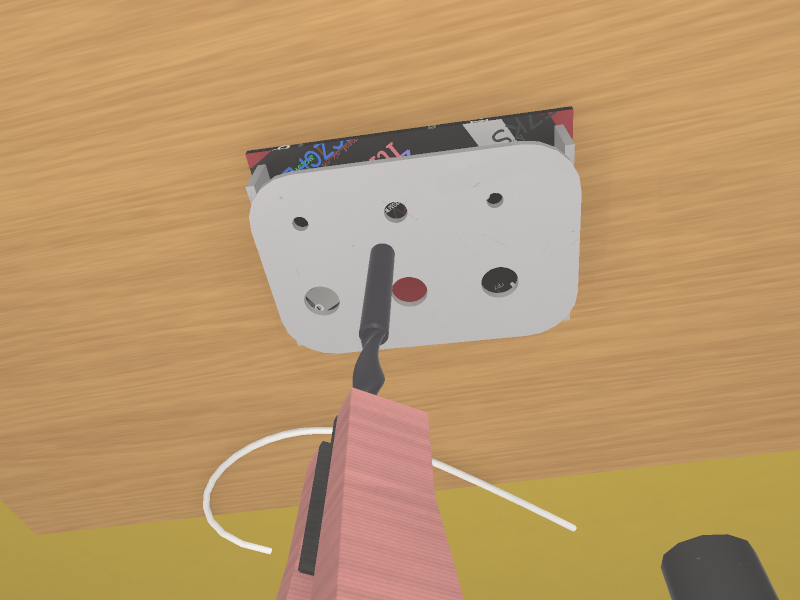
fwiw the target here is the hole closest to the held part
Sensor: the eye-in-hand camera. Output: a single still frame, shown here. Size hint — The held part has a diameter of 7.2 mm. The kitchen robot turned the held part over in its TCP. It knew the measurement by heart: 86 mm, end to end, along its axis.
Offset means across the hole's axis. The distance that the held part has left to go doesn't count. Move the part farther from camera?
Yes

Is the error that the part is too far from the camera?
No

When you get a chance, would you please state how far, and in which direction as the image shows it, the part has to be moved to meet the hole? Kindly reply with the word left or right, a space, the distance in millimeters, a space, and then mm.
right 3.0 mm

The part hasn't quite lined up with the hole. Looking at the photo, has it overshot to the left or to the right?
It has overshot to the left.

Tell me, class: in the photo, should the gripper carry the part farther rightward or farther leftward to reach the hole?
It should carry it farther rightward.
